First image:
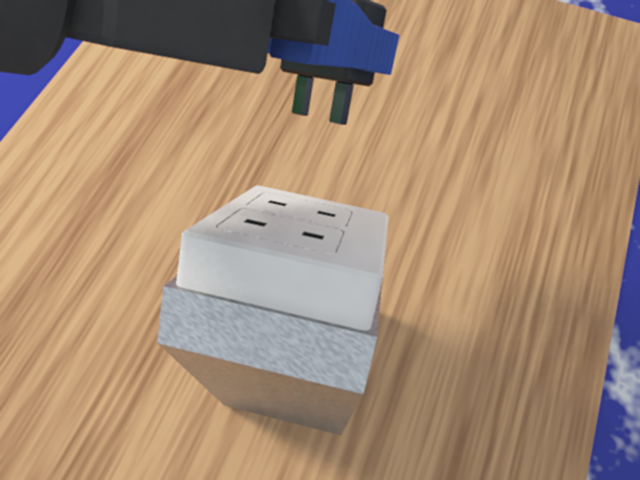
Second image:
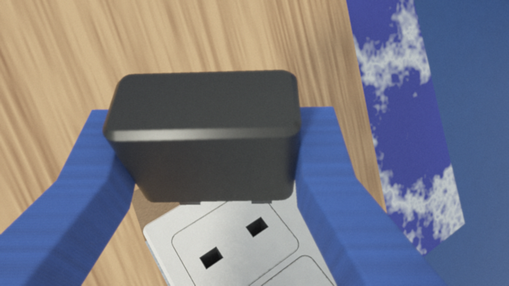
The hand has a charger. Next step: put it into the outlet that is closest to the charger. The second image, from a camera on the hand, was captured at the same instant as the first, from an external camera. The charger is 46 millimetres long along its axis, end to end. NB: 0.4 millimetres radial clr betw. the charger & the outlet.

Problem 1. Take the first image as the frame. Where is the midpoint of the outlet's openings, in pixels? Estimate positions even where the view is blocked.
(301, 208)
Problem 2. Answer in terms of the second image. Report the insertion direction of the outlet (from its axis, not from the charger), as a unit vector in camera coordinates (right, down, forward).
[0.02, 0.58, 0.81]
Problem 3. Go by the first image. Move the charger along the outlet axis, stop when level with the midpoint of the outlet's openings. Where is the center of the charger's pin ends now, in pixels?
(301, 208)
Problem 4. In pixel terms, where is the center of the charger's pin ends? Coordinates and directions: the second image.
(226, 199)
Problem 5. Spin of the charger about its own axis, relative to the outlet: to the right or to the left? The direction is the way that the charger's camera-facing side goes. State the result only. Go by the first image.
left
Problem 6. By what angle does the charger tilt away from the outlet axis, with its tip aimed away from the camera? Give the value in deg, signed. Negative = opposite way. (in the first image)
-1
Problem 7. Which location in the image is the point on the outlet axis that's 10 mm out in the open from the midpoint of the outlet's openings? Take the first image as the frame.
(305, 186)
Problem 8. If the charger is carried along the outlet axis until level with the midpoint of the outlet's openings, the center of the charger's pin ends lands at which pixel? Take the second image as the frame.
(234, 241)
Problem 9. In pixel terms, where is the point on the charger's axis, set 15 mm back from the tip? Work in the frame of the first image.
(324, 81)
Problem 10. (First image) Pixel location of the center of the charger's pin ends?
(318, 119)
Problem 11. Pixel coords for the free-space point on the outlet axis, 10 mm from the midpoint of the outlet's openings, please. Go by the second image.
(233, 232)
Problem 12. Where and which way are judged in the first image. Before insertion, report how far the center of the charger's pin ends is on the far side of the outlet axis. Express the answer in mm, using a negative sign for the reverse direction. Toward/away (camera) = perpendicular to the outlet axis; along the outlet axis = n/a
0.1
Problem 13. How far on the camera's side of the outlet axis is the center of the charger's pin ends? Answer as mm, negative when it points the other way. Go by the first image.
-0.1
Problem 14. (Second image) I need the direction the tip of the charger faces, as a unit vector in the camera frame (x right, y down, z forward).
[0.04, 0.58, 0.82]
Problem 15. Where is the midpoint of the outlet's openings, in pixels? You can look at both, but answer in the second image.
(234, 241)
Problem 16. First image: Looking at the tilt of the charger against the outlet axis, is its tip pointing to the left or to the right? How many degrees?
1 deg right
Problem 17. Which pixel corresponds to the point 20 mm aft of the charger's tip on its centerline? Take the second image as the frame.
(218, 165)
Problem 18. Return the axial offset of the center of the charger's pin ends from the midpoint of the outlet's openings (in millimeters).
38.6
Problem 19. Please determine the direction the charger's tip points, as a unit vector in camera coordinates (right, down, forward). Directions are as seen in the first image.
[-0.17, 0.95, 0.28]
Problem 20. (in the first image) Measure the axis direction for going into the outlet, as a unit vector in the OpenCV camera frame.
[-0.18, 0.94, 0.29]
